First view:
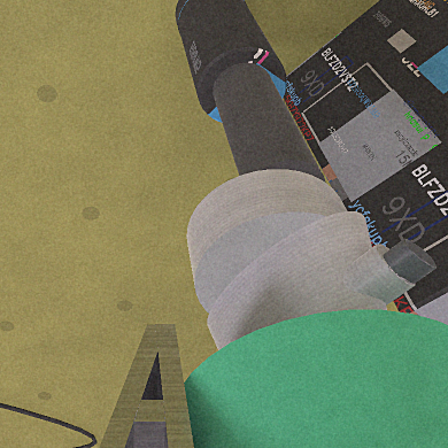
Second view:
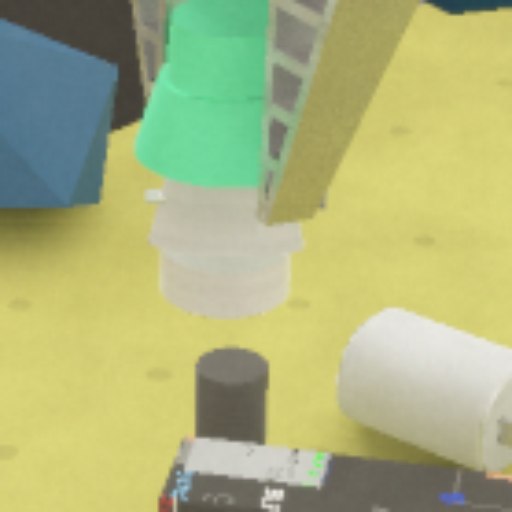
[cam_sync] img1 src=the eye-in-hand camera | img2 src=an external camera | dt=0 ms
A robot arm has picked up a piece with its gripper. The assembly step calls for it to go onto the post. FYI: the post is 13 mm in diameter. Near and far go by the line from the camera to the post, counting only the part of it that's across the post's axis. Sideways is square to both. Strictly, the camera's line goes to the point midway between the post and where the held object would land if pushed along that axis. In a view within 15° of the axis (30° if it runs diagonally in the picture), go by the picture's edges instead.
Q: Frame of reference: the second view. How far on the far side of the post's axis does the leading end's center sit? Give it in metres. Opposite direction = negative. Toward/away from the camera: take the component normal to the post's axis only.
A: 0.0069
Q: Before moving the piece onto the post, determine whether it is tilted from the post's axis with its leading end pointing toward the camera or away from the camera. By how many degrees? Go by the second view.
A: 0°
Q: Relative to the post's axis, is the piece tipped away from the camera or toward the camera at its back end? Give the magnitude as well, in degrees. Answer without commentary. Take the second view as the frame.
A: 0°
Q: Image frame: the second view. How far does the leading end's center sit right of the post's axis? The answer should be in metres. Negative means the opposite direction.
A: -0.0017
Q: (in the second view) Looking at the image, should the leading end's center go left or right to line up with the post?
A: Right
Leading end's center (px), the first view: (264, 230)
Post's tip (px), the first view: (286, 191)
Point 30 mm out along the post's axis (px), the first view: (354, 350)
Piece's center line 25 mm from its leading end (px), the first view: (320, 392)
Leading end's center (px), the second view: (224, 288)
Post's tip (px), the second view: (232, 365)
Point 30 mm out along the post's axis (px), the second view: (236, 212)
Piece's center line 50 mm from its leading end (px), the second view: (231, 21)
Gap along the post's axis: 0.0117 m
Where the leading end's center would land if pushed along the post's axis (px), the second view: (223, 346)
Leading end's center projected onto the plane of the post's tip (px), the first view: (247, 180)
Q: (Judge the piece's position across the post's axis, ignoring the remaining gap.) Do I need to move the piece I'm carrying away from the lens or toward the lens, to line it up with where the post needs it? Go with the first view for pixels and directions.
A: I need to move it away from the lens.
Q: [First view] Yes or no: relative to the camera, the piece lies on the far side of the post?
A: No
